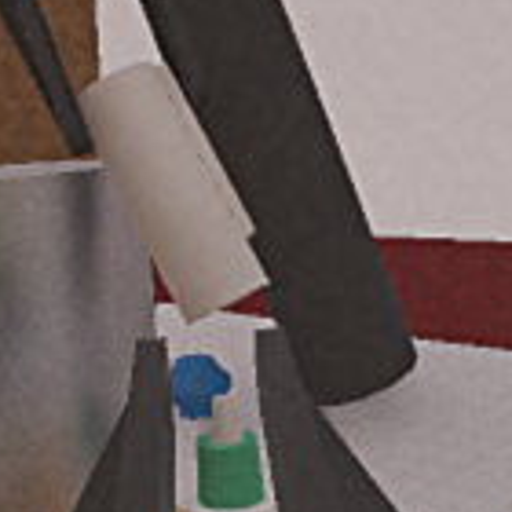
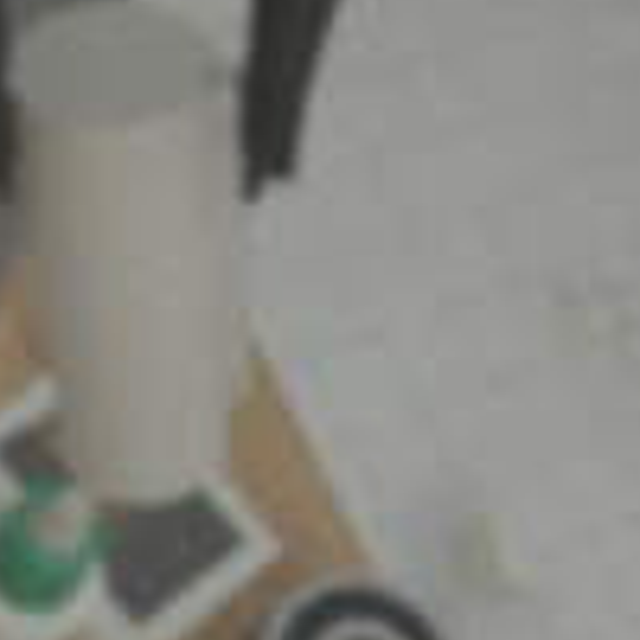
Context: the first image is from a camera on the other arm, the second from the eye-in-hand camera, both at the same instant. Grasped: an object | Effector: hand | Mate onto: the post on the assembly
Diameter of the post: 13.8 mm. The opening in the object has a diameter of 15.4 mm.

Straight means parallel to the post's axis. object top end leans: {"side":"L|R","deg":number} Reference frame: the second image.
{"side":"L","deg":20}

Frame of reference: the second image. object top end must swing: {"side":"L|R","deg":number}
{"side":"R","deg":20}

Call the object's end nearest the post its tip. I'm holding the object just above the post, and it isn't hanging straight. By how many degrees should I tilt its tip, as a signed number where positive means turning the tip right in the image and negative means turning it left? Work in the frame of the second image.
-20°

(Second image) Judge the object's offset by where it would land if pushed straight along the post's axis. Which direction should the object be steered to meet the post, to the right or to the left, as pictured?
It should be steered to the left.

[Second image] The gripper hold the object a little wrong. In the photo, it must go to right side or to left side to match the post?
Left side

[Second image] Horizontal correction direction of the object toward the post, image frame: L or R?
L

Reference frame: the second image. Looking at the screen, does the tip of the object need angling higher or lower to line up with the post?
Higher
